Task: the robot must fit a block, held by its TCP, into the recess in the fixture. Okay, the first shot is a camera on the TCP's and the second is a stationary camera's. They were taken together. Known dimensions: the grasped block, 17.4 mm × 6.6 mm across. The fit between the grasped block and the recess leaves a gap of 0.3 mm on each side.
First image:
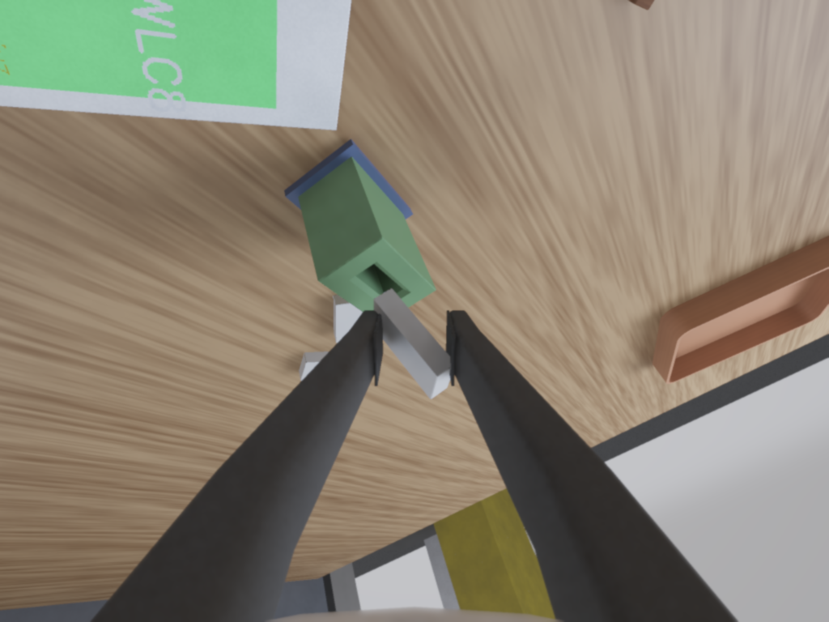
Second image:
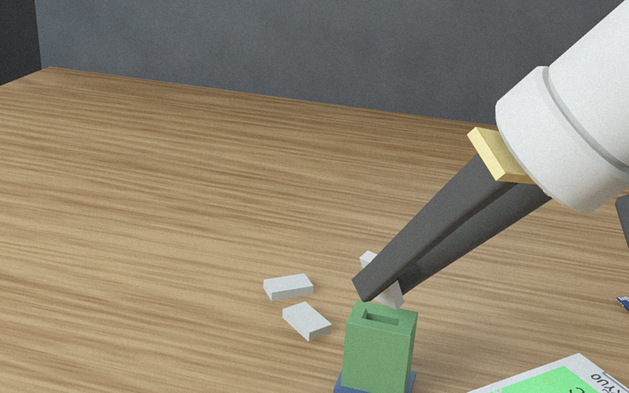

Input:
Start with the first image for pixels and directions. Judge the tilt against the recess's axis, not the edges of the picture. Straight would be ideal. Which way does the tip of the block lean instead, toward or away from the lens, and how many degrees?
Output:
Toward the lens, 11°
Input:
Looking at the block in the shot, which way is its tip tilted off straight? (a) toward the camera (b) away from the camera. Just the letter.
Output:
a
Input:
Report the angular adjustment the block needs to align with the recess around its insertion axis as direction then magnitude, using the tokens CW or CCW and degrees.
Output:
CCW 32
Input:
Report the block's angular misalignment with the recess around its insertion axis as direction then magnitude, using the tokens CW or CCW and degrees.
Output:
CW 32
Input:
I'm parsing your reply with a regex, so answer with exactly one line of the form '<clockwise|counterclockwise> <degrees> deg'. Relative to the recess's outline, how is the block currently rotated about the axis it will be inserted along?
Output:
clockwise 32 deg
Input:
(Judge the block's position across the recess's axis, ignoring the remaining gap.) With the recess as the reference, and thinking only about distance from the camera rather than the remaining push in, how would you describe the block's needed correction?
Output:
Further from the camera
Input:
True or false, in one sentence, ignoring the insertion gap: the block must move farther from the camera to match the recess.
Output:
True, it must move farther from the camera.
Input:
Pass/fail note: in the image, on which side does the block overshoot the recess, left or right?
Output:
Left
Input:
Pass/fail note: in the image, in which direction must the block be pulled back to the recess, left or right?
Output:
Right
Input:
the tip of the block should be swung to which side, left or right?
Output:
right
